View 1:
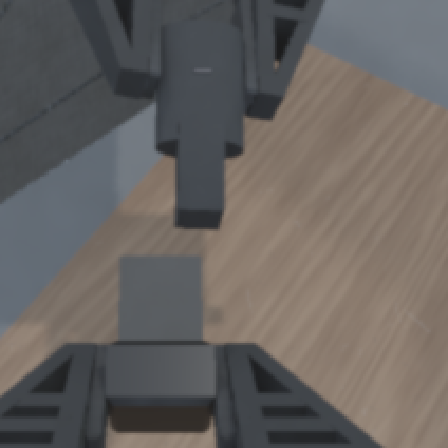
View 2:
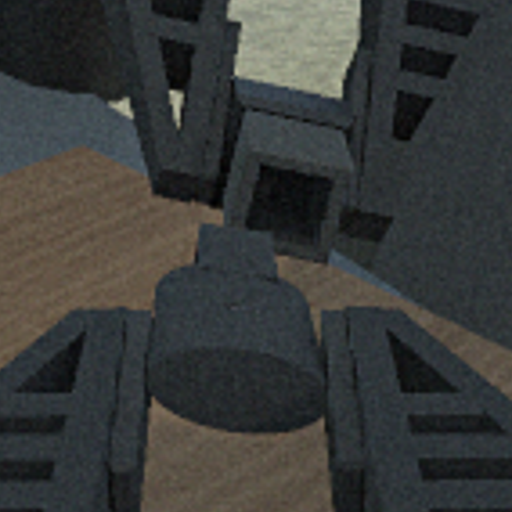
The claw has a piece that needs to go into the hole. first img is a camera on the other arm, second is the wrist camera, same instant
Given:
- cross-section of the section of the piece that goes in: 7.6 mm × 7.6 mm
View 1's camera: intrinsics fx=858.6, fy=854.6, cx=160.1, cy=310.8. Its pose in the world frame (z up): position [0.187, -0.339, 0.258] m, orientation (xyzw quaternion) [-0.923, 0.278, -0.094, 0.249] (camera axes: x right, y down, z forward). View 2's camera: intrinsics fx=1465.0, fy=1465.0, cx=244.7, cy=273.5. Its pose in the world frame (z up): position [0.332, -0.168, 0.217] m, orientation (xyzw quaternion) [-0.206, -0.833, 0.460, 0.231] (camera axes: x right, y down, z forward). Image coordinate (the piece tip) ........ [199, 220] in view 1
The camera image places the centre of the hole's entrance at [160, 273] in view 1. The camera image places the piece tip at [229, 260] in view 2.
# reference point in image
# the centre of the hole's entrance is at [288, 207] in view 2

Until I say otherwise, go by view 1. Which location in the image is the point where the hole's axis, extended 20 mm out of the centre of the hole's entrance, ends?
[160, 166]

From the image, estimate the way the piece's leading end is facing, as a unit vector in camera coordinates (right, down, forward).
[-0.02, 0.94, -0.33]

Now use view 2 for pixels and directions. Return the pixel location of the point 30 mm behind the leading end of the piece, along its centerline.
[236, 361]

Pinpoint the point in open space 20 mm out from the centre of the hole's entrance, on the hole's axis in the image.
[300, 276]

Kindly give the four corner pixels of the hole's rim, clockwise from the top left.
[261, 164], [334, 180], [315, 248], [243, 233]

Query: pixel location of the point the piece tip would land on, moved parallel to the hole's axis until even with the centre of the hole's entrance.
[227, 221]

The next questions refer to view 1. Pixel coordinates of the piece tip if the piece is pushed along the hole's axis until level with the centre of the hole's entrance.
[200, 282]

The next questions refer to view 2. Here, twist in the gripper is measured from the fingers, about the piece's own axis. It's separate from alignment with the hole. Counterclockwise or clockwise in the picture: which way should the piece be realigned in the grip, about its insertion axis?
counterclockwise

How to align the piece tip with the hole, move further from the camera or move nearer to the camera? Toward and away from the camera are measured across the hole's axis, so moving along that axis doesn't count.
nearer

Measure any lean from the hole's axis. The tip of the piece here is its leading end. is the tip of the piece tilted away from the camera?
yes

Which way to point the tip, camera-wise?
Toward the camera.

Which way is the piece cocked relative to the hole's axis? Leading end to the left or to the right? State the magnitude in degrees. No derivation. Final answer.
left, 1°

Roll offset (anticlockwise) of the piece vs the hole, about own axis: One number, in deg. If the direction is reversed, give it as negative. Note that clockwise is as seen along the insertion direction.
3

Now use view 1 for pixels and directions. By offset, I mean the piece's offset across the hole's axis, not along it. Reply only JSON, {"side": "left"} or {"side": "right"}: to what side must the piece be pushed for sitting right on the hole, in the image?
{"side": "left"}
